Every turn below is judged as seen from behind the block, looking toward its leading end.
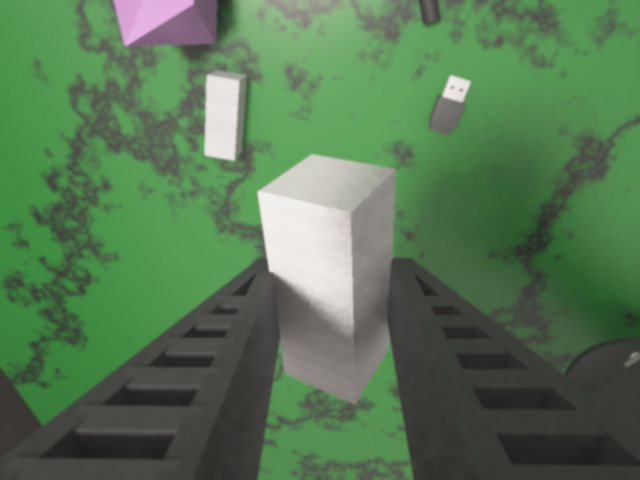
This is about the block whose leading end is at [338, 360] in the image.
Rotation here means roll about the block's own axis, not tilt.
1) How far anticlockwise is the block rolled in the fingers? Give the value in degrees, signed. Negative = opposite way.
-29
